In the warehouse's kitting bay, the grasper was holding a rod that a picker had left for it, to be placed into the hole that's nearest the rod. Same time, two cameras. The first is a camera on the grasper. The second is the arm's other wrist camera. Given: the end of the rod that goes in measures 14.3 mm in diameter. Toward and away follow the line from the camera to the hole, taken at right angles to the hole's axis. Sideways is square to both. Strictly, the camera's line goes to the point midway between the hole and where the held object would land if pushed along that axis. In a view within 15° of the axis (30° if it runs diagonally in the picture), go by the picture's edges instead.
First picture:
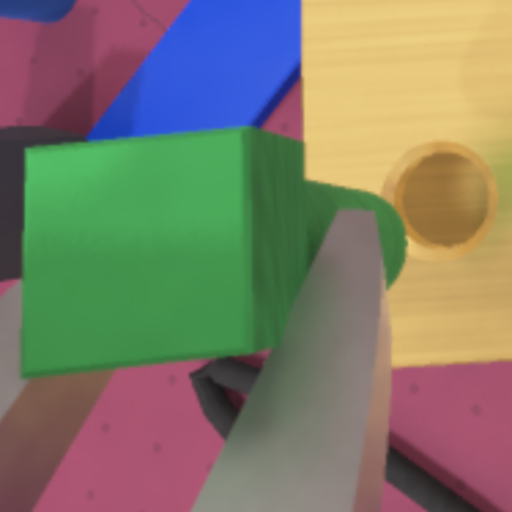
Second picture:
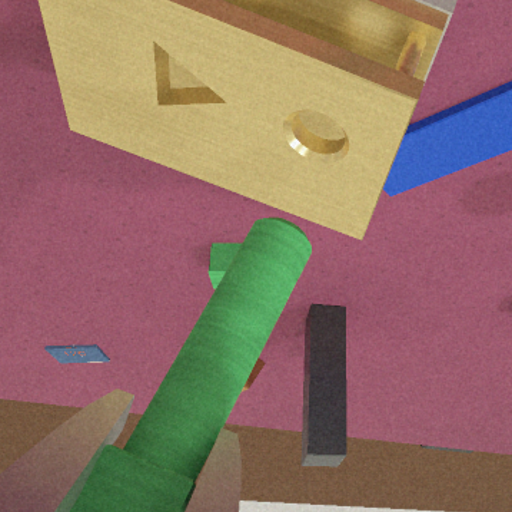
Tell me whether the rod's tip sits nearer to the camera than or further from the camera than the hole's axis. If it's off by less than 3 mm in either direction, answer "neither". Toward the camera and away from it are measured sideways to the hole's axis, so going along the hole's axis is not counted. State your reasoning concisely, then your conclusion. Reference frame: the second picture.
The second picture: leading end at [286, 231], hole at [316, 137]
The first picture: leading end at [353, 247], hole at [438, 200]
Let g be the gap along the axis, d the offset away from the second picture's camera, and s the offset to the right in the second picture
s ≈ 3.1 mm
In the second picture it looks 21.9 mm out along the axis: 0.75 g + 0.67 d - 0.01 s = 21.9
In the first picture it looks 2.6 mm across the axis (down is positive): -0.94 d - 0.34 s = 2.6
Solving: g = 32.7 mm, d = -3.9 mm
Answer: nearer

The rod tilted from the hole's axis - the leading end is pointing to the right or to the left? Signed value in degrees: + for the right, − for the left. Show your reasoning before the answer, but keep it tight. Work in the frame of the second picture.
Leading end at [286, 231]
50 mm back along its center line: [173, 440]
If it were straight, that would be at [190, 442]
The difference has a component of 16.5 px to the left
At about 5.52 px/mm, that's 16.5 / 5.52 = 3.0 mm
Its back end leans asin(3.0 / 50) = 3° that way, so its leading end points to the right
Answer: 3

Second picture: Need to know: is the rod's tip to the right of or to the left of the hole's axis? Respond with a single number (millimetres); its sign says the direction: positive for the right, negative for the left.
3.1

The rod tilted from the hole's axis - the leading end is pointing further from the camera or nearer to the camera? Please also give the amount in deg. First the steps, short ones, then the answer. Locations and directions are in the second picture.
Leading end at [286, 231]
50 mm back along its center line: [173, 440]
If it were straight, that would be at [190, 442]
The difference has a component of 6.8 px further from the camera
At about 1.34 px/mm, that's 6.8 / 1.34 = 5.1 mm
Its back end leans asin(5.1 / 50) = 6° that way, so its leading end points nearer to the camera
Answer: nearer, 6 degrees

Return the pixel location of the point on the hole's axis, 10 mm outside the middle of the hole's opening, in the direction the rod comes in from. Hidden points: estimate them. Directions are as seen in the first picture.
[423, 205]

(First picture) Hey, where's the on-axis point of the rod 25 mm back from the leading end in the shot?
[302, 248]

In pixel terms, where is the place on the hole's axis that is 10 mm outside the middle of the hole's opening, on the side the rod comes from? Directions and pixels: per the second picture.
[303, 164]

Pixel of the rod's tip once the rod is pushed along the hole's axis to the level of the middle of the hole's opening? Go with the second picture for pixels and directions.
[331, 133]

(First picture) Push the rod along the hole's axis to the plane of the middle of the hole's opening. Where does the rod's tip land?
[416, 225]
